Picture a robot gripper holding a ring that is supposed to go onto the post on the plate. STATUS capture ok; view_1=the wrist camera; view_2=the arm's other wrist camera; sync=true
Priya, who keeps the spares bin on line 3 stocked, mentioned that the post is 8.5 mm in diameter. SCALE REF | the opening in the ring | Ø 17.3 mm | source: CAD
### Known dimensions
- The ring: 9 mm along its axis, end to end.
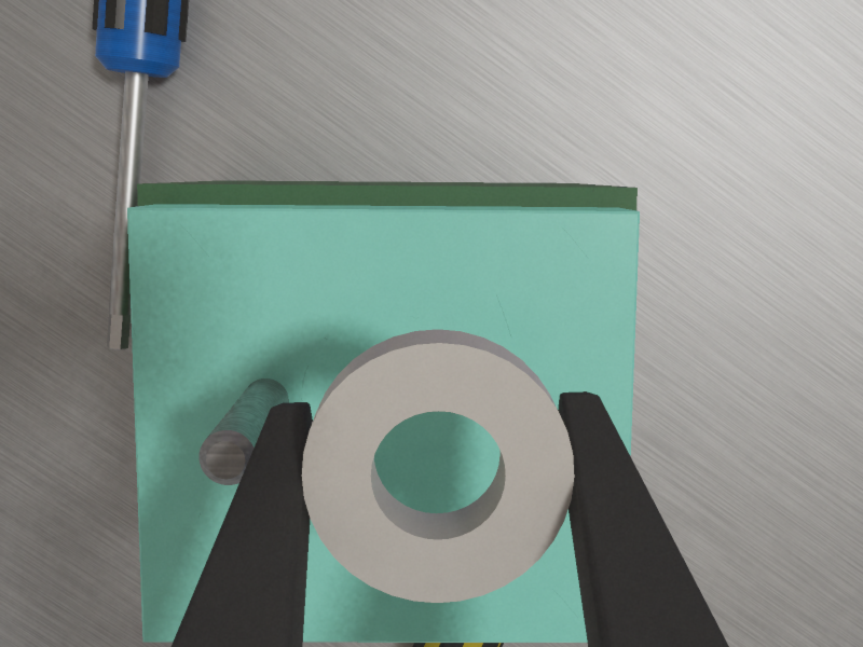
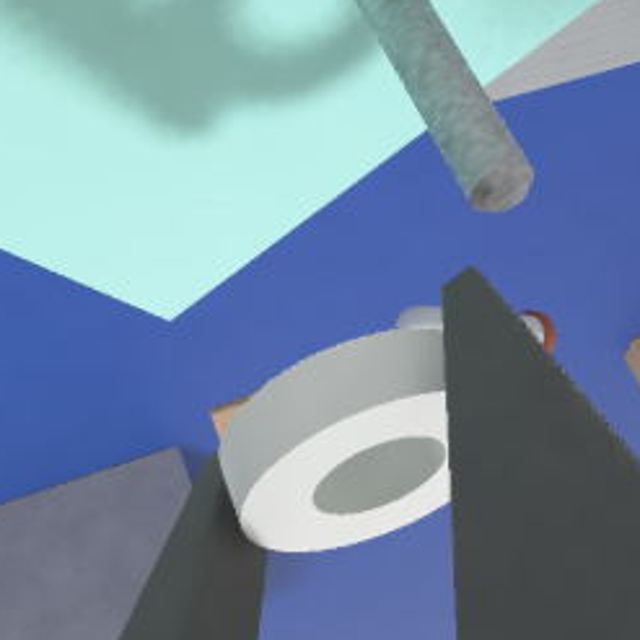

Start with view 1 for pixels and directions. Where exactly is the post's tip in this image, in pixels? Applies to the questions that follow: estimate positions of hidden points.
[225, 460]

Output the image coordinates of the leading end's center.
[436, 453]

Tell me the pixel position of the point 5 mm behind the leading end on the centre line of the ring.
[437, 465]

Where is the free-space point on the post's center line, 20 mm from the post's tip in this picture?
[196, 504]

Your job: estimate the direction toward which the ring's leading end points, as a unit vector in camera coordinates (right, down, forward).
[-0.01, -0.19, 0.98]

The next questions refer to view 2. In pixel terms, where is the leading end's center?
[354, 414]

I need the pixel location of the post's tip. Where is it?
[506, 196]

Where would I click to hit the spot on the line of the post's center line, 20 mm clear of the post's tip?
[585, 329]

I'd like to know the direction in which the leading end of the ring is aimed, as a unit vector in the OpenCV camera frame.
[-0.37, -0.77, 0.52]

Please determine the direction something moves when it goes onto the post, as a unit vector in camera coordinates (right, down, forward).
[-0.39, -0.78, 0.49]

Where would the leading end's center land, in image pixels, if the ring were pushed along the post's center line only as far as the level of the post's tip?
[323, 346]

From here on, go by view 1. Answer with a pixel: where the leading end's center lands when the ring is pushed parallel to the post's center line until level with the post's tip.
[435, 434]

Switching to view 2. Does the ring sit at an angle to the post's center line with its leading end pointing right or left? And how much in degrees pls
1 degree right

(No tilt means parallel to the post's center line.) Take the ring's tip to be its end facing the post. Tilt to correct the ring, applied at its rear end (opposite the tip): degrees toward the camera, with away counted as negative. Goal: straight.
-2°

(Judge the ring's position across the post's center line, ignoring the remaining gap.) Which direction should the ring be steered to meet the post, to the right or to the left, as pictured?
It should be steered to the right.

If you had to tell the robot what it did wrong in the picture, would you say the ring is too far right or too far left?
I'd say it's too far left.

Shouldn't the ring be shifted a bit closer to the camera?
Yes

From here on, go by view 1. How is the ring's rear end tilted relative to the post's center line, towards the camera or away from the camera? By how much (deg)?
2 degrees away

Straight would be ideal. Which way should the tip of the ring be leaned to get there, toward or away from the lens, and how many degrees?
Away from the lens, 2°
